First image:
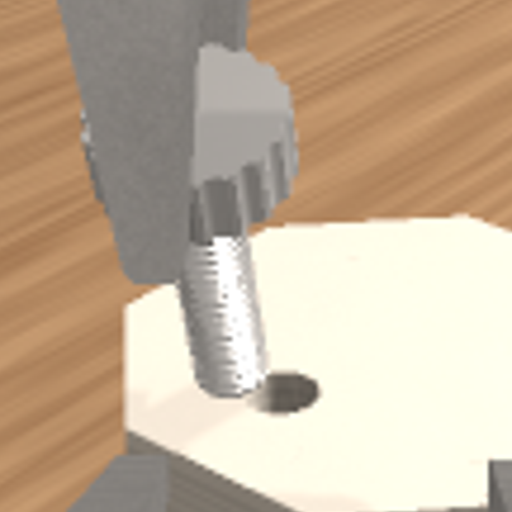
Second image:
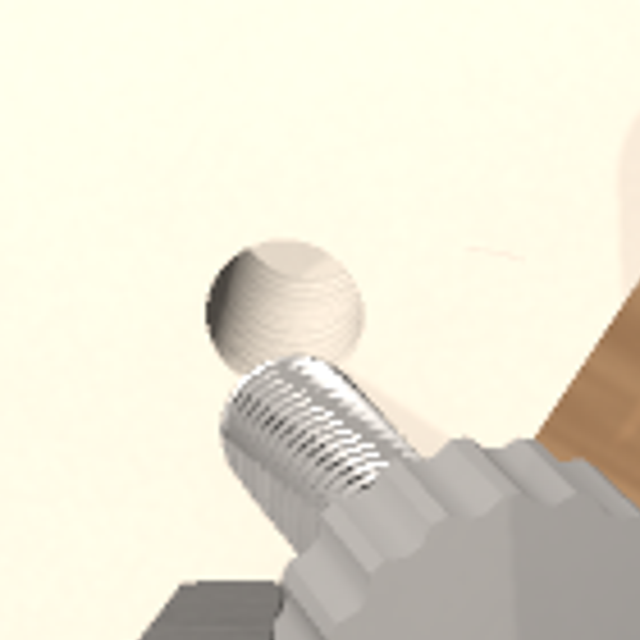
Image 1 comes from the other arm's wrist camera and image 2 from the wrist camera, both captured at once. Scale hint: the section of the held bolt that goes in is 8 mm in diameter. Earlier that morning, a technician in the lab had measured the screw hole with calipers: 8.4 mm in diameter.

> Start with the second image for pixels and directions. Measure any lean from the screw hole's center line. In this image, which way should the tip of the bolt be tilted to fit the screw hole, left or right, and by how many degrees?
Right, 19 degrees
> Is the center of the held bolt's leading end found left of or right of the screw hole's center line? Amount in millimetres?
right, 1.4 mm
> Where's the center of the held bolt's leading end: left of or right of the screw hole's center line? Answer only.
right
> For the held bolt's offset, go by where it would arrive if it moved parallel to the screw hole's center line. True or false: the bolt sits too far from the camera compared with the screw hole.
True
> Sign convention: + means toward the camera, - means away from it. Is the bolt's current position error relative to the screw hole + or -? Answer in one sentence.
The error is -.
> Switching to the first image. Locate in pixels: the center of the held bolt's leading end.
(231, 371)
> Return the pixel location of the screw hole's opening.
(281, 392)
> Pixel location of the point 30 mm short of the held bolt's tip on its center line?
(196, 169)
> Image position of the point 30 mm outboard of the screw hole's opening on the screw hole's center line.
(273, 135)
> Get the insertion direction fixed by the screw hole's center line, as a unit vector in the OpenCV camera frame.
[-0.01, 0.88, 0.48]
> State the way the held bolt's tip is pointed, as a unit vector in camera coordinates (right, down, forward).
[0.04, 0.67, 0.74]
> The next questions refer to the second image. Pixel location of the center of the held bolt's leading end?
(289, 422)
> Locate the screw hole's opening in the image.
(284, 315)
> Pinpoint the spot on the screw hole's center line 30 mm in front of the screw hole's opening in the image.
(242, 514)
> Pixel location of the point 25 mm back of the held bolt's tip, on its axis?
(435, 596)
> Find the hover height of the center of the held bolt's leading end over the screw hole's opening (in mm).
2.5 mm
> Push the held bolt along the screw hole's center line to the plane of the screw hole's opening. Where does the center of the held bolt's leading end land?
(292, 407)
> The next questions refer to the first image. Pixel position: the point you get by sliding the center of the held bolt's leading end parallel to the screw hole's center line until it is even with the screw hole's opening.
(232, 391)
